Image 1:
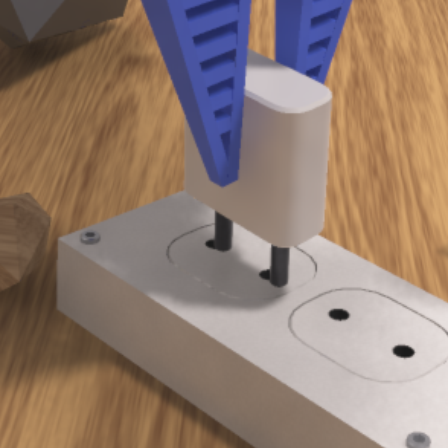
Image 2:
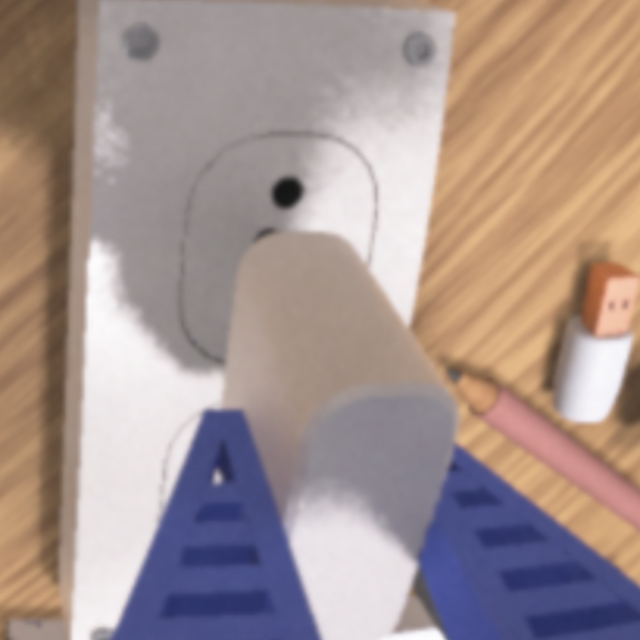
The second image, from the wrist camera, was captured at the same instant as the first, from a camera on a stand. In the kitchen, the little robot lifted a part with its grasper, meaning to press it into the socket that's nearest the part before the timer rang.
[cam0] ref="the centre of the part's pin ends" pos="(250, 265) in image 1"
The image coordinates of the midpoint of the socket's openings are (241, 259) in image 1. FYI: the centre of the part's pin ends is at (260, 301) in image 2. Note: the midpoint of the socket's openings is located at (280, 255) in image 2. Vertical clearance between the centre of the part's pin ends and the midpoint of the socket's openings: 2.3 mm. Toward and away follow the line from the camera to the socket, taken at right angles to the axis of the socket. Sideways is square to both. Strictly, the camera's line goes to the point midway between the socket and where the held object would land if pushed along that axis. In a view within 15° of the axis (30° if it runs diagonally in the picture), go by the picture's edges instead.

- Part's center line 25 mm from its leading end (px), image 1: (253, 174)
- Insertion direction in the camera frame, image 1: [-0.09, 0.95, 0.31]
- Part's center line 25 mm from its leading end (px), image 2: (300, 398)
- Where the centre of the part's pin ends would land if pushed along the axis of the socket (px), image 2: (255, 294)
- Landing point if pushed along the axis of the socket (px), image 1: (249, 273)
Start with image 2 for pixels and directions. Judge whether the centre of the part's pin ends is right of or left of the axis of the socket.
Left
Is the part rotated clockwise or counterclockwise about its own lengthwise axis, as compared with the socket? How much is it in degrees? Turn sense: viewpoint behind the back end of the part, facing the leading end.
0°
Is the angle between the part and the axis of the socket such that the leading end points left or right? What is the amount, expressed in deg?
6° right
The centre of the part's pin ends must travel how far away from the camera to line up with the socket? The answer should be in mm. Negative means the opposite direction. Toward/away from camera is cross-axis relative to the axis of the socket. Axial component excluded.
-3
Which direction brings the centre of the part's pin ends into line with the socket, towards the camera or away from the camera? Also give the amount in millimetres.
3 mm towards
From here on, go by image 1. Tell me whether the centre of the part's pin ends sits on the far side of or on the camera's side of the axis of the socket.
Camera's side
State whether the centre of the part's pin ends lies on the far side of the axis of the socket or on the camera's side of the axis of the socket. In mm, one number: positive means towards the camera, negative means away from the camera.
6
